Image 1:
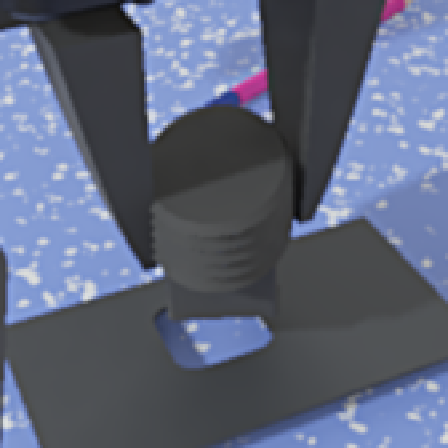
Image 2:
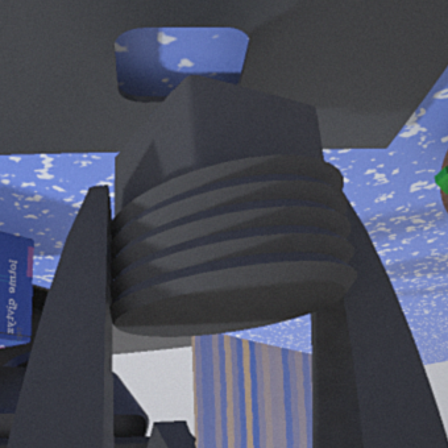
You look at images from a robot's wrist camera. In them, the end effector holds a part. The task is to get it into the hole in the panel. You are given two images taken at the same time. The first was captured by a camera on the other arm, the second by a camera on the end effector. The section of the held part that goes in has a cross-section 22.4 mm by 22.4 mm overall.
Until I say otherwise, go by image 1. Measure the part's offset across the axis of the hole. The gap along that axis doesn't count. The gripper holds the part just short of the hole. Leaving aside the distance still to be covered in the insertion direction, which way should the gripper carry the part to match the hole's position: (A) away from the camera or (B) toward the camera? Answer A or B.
B
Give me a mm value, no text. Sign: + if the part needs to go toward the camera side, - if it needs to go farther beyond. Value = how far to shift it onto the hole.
1.5
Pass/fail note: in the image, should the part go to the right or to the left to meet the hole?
To the left
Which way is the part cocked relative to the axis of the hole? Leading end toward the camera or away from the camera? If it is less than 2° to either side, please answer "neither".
neither
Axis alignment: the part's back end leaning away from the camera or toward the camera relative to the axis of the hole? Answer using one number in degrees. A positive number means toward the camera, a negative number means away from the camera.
1
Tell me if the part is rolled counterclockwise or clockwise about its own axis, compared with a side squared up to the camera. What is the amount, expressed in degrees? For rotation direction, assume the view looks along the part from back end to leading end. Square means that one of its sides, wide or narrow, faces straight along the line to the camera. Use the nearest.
clockwise, 4°
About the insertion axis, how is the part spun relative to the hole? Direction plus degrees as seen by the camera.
CW 24°
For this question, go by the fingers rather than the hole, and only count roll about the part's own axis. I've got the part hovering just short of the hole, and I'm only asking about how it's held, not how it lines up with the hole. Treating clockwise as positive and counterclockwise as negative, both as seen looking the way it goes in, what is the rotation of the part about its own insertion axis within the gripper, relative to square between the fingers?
24°
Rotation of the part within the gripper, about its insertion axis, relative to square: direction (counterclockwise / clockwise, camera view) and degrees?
clockwise, 24°
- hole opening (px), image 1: [211, 326]
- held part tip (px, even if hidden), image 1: [226, 294]
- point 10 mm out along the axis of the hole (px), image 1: [208, 295]
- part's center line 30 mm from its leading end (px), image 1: [218, 195]
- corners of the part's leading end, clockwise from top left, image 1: [194, 275], [259, 272], [260, 315], [192, 317]
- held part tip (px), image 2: [207, 105]
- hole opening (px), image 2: [180, 68]
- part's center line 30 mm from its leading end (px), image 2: [217, 258]
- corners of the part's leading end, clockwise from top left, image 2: [188, 73], [266, 93], [222, 131], [150, 116]
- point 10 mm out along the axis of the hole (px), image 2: [183, 111]
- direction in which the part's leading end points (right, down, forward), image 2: [-0.01, -0.92, 0.40]
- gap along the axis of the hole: 8.6 mm
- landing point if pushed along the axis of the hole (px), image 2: [203, 68]
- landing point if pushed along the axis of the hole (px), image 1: [228, 321]
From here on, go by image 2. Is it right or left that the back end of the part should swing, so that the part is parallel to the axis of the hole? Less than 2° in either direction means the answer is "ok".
ok
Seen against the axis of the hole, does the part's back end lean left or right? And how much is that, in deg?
0°
